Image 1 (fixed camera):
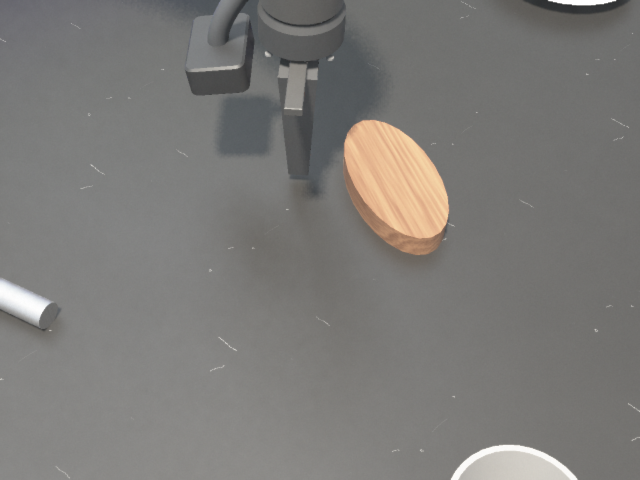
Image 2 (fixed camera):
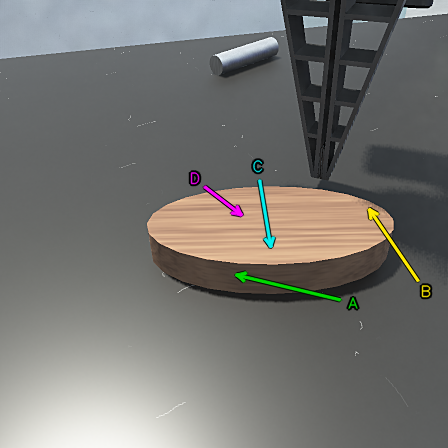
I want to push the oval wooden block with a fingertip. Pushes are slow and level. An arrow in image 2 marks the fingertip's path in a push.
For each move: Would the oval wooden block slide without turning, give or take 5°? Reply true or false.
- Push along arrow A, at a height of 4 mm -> false
